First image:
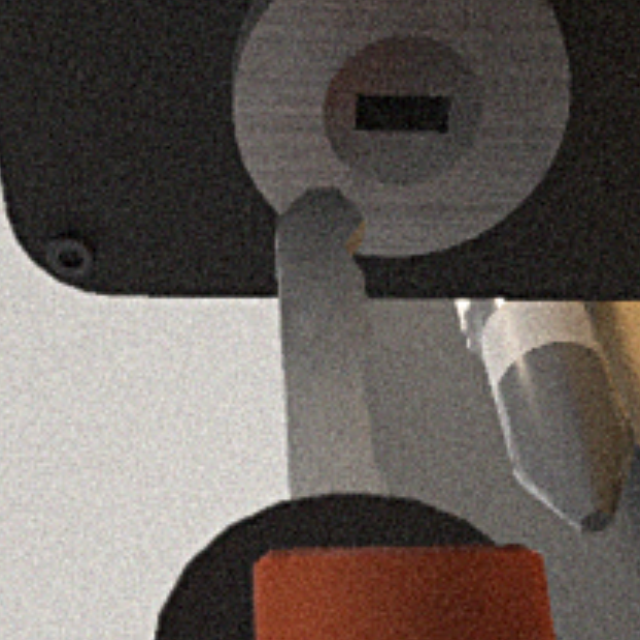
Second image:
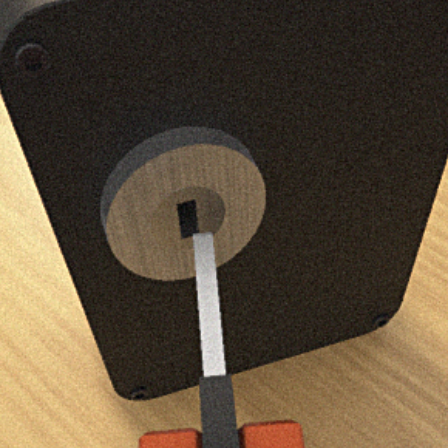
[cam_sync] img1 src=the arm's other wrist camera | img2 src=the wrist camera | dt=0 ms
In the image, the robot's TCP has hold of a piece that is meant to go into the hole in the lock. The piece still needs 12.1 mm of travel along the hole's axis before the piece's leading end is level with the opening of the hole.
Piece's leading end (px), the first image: (322, 200)
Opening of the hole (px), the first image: (402, 113)
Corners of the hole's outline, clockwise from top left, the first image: (356, 93), (451, 95), (447, 132), (354, 130)
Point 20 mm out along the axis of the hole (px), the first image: (425, 258)
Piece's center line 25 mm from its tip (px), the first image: (342, 480)
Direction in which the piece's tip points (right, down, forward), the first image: [-0.07, -0.90, 0.43]
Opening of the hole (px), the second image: (188, 219)
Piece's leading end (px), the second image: (203, 238)
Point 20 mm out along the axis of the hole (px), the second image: (224, 307)
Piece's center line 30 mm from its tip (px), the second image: (217, 411)
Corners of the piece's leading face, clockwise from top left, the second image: (193, 233), (211, 232), (212, 242), (194, 244)
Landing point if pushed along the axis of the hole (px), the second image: (180, 185)
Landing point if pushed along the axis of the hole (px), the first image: (315, 117)
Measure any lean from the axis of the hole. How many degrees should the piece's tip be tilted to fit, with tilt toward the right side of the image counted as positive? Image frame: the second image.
-14°
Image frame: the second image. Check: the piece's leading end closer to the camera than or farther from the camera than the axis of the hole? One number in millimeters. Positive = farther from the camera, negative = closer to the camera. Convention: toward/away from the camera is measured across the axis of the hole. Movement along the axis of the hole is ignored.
-7.2
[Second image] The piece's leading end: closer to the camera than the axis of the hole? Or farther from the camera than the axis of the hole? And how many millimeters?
Closer, 7.2 mm
